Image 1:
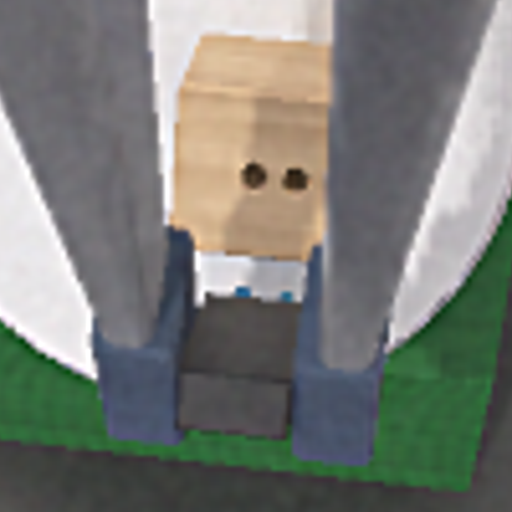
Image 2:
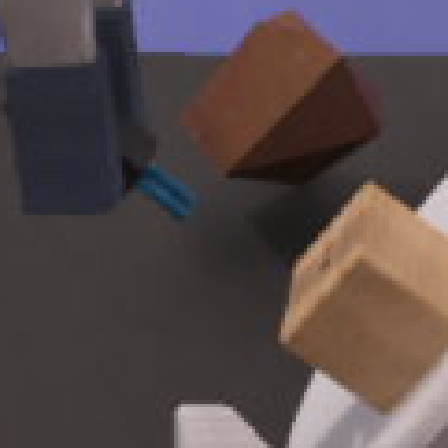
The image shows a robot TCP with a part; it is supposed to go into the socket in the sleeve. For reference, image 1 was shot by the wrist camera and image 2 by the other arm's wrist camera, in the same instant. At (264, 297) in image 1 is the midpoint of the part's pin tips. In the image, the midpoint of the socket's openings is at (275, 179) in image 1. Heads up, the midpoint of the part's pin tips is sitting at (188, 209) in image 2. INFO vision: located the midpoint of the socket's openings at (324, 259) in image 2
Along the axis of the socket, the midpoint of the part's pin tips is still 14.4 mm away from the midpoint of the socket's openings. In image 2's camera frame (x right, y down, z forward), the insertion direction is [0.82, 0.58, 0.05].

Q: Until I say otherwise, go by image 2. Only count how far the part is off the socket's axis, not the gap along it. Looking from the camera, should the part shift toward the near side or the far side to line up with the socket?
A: Near side
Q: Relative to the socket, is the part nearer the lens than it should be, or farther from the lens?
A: Farther
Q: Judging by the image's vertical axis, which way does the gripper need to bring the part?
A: Up
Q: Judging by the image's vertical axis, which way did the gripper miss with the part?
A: Down
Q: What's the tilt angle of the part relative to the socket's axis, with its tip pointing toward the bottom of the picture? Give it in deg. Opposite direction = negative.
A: 3.3
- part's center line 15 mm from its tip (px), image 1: (243, 367)
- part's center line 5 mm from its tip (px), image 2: (150, 180)
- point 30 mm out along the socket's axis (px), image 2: (86, 92)
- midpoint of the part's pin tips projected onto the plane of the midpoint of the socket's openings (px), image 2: (301, 289)
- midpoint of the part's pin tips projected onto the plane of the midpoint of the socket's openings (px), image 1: (282, 226)
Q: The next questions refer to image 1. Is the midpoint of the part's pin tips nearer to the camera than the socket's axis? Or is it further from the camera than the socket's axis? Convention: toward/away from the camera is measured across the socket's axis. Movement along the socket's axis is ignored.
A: further
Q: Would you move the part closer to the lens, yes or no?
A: Yes
